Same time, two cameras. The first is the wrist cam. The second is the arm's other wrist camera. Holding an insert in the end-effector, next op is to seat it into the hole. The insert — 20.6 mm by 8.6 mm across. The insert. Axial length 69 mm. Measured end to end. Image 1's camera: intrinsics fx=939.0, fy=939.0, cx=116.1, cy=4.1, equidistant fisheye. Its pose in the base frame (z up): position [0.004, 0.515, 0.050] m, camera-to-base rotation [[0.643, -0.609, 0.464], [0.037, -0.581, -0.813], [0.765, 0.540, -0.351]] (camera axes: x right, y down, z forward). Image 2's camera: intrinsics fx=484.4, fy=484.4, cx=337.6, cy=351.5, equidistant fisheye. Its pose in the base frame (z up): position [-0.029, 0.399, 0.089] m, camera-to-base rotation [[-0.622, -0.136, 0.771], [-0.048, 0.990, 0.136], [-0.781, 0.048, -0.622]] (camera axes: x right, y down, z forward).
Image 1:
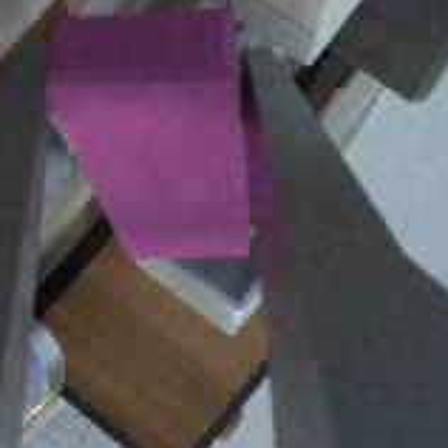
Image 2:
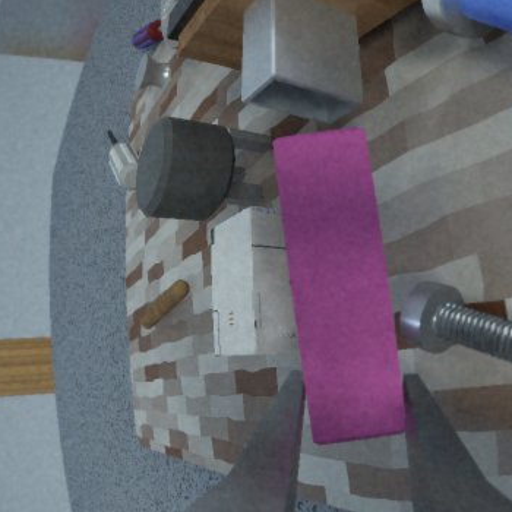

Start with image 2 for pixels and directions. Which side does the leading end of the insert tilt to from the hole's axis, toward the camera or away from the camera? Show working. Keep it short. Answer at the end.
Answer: If it were straight, the insert would be seen about 65° from end-on
It's seen about 68° from end-on
Its tail end leans 68 - 65 = 3° away from the camera, so its leading end points toward the camera
Answer: toward

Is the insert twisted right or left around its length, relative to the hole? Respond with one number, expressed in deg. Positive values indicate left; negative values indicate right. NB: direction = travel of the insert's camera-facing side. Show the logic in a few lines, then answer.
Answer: Across its leading end, its midline runs from [279, 142] to [357, 132]
Matched to the hole, that would run from [285, 132] to [348, 141]
So it's rolled about 39° left
Answer: 39

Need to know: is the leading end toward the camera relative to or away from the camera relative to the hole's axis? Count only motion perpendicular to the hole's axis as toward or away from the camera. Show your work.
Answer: Image 2: leading end at [318, 136], hole at [303, 102]
Image 1: leading end at [189, 235], hole at [207, 240]
Let g be the gap along the axis, d the offset away from image 2's camera, and s the offset to the right in image 2
s ≈ 3.2 mm
In image 2 it looks 8.4 mm out along the axis: 0.87 g + 0.48 d - 0.01 s = 8.4
In image 1 it looks 0.5 mm out along the axis: 0.24 g + 0.97 d - 0.07 s = 0.5
Solving: g = 10.7 mm, d = -1.9 mm
Answer: toward

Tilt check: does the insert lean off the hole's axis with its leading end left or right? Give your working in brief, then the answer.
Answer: Leading end at [318, 136]
50 mm back along its center line: [348, 351]
If it were straight, that would be at [329, 354]
The difference has a component of 19.8 px right
At about 4.58 px/mm, that's 19.8 / 4.58 = 4.3 mm
Its tail end leans asin(4.3 / 50) = 5° that way, so its leading end points left
Answer: left
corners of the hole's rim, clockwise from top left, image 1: [176, 179], [277, 254], [238, 303], [137, 225]
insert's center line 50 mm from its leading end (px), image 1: [157, 117]
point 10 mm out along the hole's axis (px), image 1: [208, 226]
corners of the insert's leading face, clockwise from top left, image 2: [278, 137], [358, 127], [357, 137], [281, 147]
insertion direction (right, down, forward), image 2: [-0.05, -1.00, -0.01]
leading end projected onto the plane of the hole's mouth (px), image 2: [316, 97]
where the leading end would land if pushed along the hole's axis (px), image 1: [189, 250]

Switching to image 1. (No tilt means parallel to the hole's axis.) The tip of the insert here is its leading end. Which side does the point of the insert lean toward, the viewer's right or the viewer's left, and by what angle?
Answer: The viewer's right, 5°

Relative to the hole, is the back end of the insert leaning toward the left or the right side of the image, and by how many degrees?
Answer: Toward the left side, 5 degrees

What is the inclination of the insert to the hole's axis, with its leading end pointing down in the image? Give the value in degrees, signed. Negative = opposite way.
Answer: 3

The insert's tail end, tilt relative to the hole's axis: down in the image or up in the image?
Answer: up

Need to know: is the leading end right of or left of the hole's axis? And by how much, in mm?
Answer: left, 3.3 mm

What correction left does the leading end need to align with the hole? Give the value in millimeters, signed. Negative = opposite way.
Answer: -3.3
